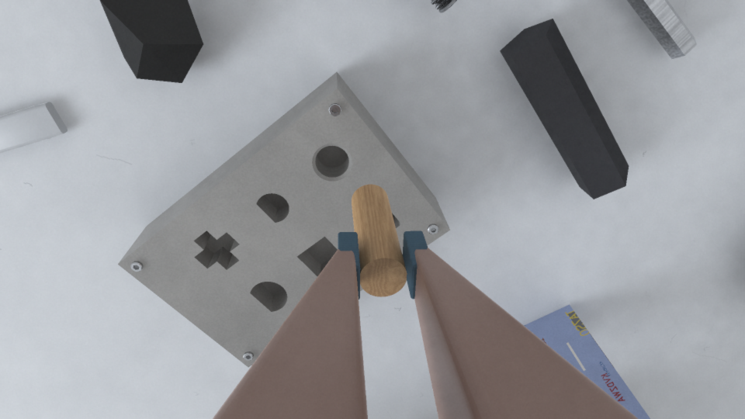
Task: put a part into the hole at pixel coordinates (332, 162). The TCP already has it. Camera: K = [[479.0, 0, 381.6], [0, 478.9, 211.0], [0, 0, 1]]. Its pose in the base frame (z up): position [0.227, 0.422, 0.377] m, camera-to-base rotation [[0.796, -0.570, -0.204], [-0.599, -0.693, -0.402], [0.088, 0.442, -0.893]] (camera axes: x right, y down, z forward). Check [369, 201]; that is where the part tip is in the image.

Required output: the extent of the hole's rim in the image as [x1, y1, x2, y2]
[315, 146, 349, 178]
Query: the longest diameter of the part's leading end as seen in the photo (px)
37 px
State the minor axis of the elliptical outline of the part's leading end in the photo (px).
32 px
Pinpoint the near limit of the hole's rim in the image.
[330, 146]
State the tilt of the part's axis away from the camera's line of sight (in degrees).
28 degrees
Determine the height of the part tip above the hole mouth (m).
0.0272 m
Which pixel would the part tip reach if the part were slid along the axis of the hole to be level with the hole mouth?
[365, 172]
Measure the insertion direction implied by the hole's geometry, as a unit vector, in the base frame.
[0.00, 0.00, -1.00]
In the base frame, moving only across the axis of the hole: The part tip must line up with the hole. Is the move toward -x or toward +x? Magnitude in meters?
-x, 0.0077 m
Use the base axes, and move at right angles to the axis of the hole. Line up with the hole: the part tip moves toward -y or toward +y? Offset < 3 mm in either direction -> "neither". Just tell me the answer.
+y
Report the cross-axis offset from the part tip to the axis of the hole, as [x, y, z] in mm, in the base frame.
[-7.7, 11.3, 0.0]
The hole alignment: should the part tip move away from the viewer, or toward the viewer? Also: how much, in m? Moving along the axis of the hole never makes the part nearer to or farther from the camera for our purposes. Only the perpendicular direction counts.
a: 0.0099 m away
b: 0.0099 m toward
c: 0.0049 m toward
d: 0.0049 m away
c
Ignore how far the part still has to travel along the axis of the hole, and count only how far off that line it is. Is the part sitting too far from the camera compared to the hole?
Yes
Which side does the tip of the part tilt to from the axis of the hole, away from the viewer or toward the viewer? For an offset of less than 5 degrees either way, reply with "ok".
ok
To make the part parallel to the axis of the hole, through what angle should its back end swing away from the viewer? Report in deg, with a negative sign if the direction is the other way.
-3
